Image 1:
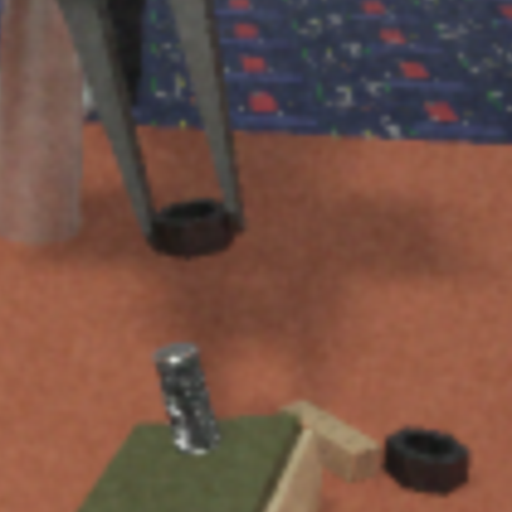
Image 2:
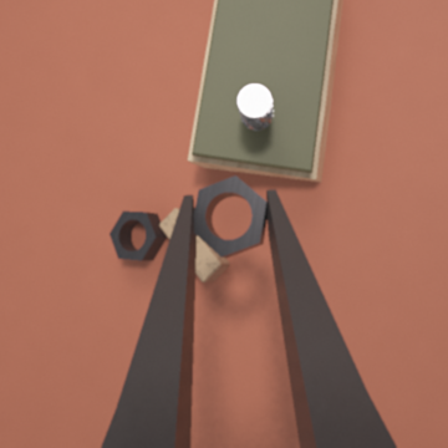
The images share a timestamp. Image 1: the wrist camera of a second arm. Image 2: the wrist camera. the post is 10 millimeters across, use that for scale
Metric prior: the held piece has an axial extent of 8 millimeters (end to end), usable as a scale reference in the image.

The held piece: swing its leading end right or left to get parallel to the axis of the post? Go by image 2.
Left

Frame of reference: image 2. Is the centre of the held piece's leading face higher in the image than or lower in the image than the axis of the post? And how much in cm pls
Lower, 3.19 cm

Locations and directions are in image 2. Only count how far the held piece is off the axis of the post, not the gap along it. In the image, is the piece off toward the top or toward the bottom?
Bottom

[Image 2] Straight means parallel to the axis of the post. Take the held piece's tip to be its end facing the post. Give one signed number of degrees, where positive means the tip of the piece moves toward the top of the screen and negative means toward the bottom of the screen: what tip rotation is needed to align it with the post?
4.6

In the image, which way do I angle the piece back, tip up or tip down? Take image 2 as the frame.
Tip up

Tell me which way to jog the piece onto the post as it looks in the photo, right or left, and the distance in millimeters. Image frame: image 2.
Right, 4.9 millimeters

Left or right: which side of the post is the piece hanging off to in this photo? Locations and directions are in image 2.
left
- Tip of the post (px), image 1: (174, 350)
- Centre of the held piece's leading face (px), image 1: (197, 245)
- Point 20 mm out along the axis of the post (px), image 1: (151, 263)
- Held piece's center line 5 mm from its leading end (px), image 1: (193, 225)
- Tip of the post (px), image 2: (254, 100)
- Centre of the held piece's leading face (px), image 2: (233, 219)
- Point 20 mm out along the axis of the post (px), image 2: (251, 83)
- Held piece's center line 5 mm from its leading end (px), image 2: (230, 217)
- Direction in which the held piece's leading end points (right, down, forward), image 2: [0.16, 0.30, 0.94]
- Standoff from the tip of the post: 1.32 cm
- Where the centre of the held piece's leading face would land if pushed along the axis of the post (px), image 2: (237, 219)
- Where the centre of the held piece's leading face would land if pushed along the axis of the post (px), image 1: (210, 298)

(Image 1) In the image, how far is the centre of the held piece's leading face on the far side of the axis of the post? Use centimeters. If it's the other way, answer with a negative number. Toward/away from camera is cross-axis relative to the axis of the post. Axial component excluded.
3.05

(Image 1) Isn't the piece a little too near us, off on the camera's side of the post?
No
